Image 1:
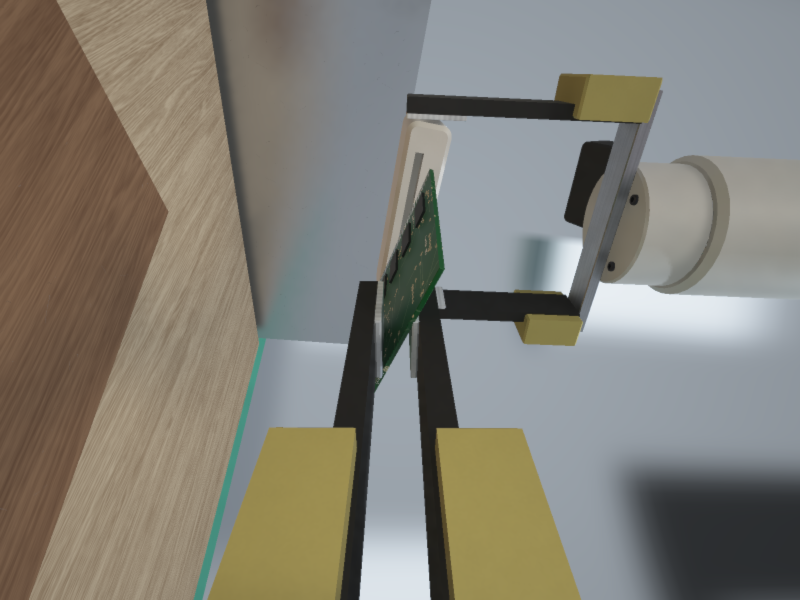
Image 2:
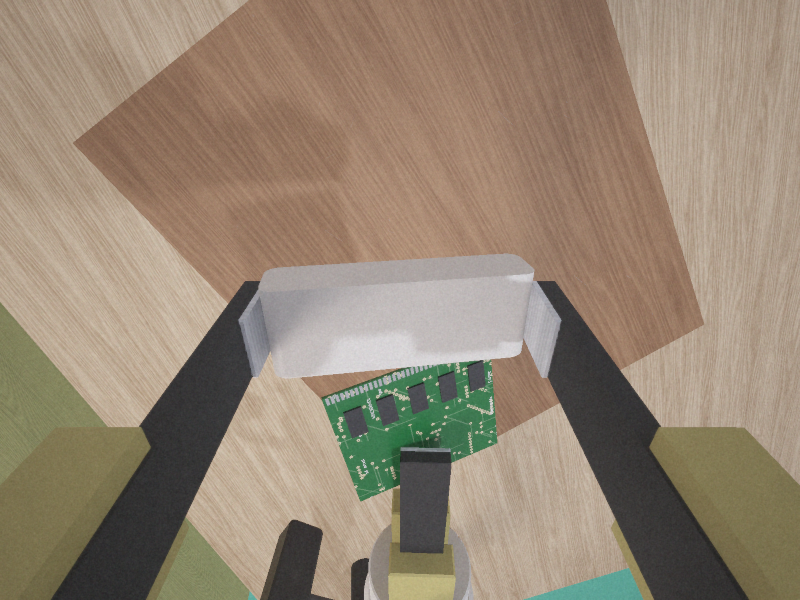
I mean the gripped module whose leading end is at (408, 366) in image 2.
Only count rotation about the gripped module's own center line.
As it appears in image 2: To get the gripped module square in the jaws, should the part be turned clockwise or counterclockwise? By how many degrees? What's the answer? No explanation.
Clockwise, 20.4°
